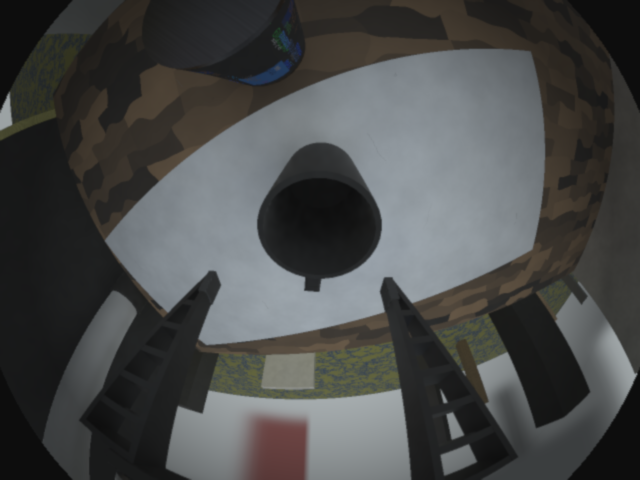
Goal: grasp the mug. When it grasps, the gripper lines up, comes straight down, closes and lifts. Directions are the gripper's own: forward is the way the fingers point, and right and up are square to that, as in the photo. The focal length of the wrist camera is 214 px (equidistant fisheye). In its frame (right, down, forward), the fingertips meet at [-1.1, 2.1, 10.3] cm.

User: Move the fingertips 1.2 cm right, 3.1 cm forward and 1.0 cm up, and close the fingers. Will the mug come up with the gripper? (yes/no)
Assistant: yes
